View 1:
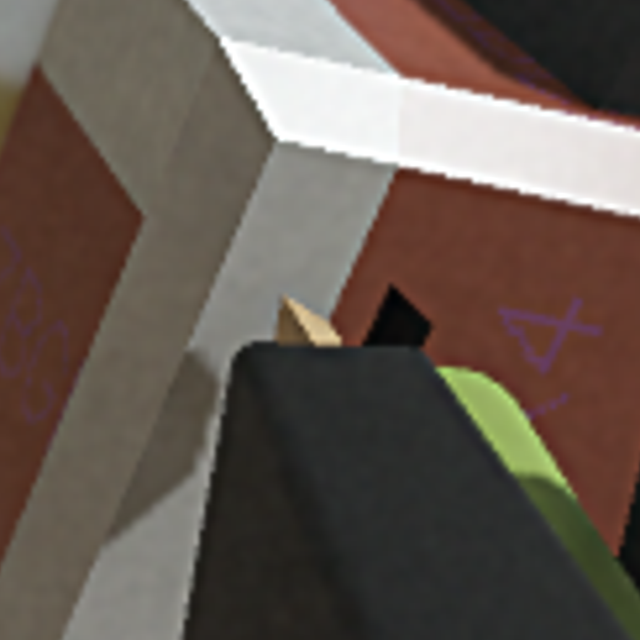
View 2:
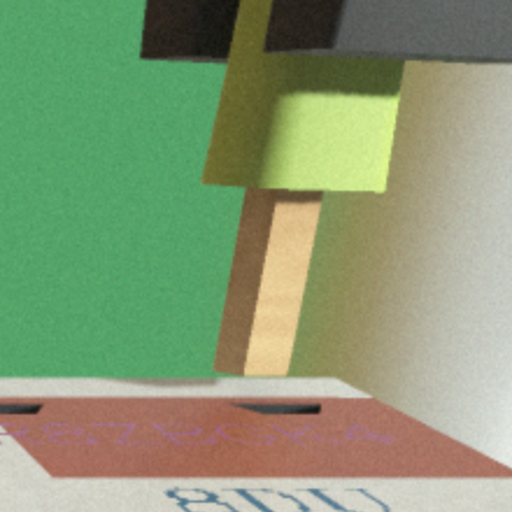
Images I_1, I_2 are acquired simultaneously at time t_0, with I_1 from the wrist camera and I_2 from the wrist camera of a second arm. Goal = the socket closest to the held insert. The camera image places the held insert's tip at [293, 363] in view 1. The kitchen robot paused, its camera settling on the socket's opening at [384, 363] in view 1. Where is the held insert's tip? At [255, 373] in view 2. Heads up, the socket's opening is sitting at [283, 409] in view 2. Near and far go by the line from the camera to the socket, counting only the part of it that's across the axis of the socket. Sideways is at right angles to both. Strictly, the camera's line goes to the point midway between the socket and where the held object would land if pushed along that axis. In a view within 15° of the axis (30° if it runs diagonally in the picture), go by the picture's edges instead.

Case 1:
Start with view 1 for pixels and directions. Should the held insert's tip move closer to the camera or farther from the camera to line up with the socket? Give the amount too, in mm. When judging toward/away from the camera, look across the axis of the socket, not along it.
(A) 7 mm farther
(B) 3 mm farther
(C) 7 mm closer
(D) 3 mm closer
B
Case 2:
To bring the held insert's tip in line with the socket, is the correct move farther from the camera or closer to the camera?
farther
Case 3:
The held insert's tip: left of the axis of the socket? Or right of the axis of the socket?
left
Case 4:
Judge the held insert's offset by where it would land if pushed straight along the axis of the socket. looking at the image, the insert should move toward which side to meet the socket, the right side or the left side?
the right side
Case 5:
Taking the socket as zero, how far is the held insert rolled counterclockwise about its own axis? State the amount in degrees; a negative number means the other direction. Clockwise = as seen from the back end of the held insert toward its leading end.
12
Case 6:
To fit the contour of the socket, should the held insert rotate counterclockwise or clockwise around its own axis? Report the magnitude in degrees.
12° clockwise
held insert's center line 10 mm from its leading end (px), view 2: [286, 211]
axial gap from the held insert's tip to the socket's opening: 1 mm
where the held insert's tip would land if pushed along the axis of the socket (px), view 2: [252, 391]
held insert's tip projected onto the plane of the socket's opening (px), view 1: [281, 346]
